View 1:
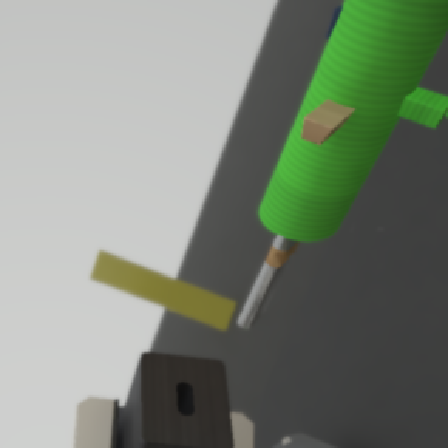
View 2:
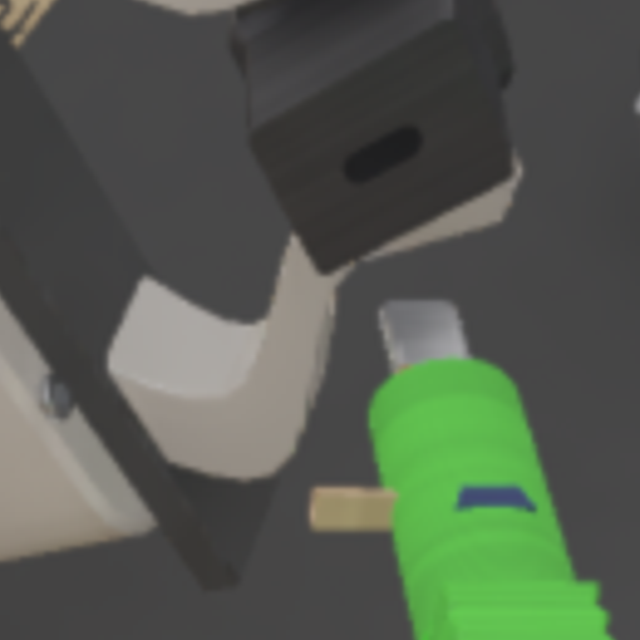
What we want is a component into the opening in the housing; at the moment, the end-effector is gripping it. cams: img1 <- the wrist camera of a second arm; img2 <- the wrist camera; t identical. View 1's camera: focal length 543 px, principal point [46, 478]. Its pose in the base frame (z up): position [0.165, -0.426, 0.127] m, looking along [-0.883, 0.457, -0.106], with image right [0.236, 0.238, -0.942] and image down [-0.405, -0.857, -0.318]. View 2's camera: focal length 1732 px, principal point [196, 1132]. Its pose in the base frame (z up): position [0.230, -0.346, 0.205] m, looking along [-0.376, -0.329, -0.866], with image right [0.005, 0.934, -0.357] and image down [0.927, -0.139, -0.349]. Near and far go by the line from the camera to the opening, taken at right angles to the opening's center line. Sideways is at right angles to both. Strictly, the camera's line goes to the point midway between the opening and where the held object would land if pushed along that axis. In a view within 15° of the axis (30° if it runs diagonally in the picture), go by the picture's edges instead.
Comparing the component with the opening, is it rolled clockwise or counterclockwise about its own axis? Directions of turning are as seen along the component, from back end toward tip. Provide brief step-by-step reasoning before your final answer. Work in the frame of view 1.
Across its tip, its midline runs from [244, 313] to [257, 320]
Matched to the opening, that would run from [244, 316] to [258, 317]
So it's rolled about 33° clockwise
=> clockwise

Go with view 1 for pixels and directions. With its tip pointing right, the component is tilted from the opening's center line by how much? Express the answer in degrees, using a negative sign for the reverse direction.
2

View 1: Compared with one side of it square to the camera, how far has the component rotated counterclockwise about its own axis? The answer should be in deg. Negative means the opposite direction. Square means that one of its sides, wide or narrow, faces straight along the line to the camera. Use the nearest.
-10

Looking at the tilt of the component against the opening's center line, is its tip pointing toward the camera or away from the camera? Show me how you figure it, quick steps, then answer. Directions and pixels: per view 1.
If it were straight, the component would be seen about 52° from end-on
It's seen about 57° from end-on
Its back end leans 57 - 52 = 5° away from the camera, so its tip points toward the camera
=> toward

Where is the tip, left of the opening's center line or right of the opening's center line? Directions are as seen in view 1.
right

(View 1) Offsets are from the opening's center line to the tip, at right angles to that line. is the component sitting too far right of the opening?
yes
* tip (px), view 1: [251, 316]
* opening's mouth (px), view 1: [185, 398]
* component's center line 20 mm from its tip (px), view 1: [323, 166]
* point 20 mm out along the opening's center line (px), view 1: [229, 304]
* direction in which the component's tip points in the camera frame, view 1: [-0.08, 0.57, 0.81]
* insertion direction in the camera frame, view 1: [-0.08, 0.51, 0.86]
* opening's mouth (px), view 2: [382, 155]
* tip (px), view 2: [417, 311]
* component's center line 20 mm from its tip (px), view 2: [455, 455]
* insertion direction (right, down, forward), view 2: [0.00, -0.84, 0.55]
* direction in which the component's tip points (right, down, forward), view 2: [-0.07, -0.82, 0.58]
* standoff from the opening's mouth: 18.1 mm
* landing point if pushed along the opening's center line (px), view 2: [403, 192]
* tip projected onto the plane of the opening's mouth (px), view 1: [207, 399]

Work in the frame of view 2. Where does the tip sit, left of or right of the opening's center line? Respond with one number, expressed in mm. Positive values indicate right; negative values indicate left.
1.4
